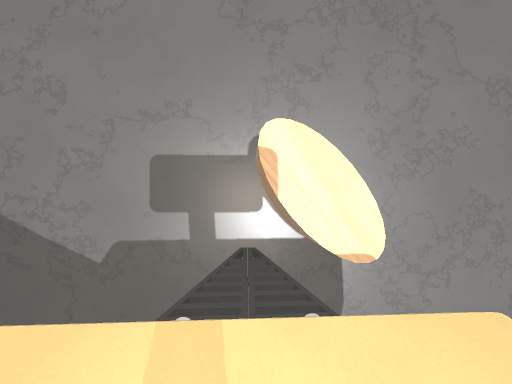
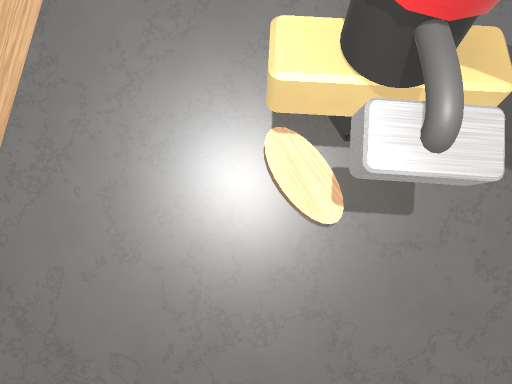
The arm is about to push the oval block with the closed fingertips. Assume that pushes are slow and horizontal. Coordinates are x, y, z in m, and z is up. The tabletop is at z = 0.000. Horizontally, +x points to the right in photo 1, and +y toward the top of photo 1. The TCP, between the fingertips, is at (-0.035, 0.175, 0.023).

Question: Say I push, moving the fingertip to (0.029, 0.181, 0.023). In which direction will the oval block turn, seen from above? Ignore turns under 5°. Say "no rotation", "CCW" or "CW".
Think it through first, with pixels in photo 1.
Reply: The push goes from (247, 251) to (362, 238).
In photo 1, it goes mostly right.
The center of mass is at (310, 192).
The push's line passes below the center of mass.
Pushing right, below the center of mass, turns it counterclockwise.
Answer: CCW
